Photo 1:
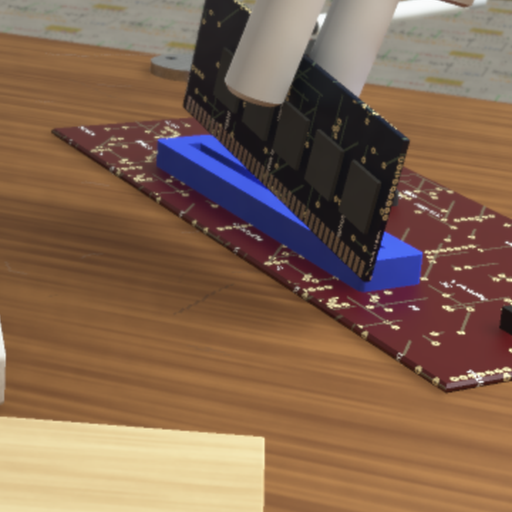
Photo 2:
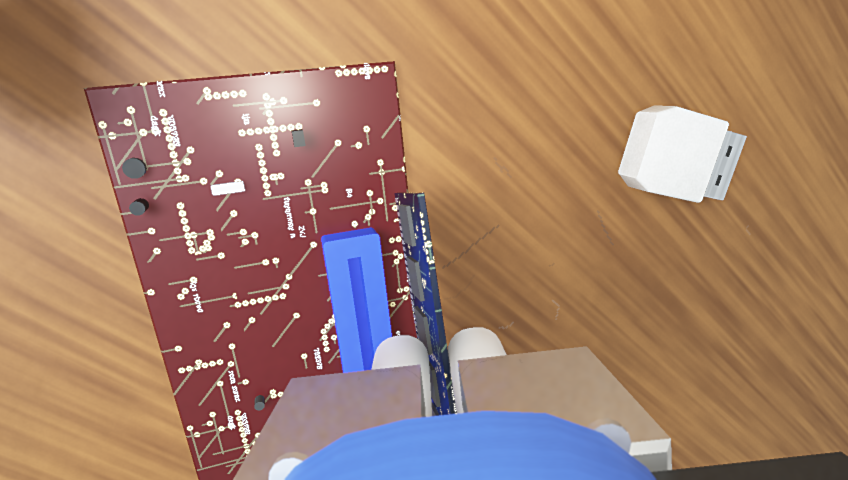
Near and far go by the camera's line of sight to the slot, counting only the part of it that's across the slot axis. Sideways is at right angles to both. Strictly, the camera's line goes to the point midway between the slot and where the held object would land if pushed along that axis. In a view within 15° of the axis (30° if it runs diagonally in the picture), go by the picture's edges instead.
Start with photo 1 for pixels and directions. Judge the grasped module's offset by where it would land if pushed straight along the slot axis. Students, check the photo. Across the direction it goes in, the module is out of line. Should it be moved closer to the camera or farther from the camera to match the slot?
Farther

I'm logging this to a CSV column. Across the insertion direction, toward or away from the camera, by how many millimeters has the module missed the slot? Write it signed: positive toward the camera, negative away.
24.1

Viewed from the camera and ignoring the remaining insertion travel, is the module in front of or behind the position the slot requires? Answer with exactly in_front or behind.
in_front

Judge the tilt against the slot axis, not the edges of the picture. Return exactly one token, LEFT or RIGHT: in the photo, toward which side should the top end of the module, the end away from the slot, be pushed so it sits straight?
LEFT

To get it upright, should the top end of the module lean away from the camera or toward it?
away

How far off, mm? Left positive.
2.3 mm

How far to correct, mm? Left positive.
-2.3 mm

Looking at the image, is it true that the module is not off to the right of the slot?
Yes
